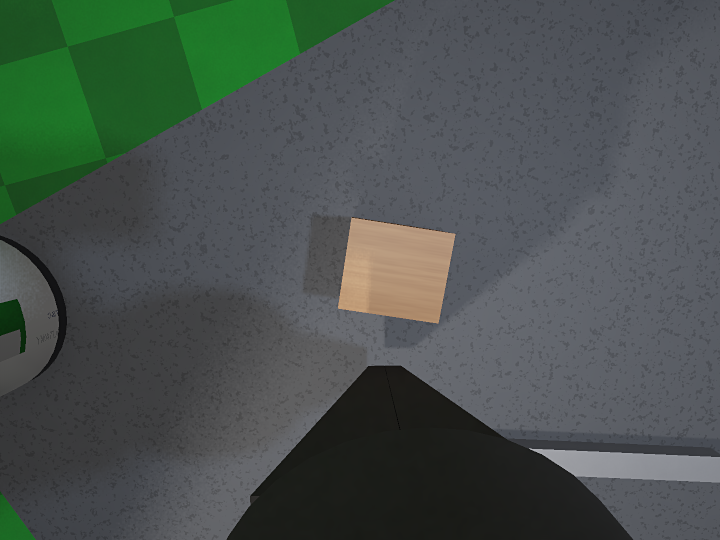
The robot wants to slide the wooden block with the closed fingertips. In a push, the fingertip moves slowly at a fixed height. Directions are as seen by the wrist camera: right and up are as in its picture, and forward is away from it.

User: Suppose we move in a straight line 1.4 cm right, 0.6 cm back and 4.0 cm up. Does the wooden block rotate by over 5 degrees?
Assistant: Yes

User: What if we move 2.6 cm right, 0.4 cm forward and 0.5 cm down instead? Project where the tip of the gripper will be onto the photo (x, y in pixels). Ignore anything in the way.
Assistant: (444, 392)

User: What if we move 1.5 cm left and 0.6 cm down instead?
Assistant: (346, 398)
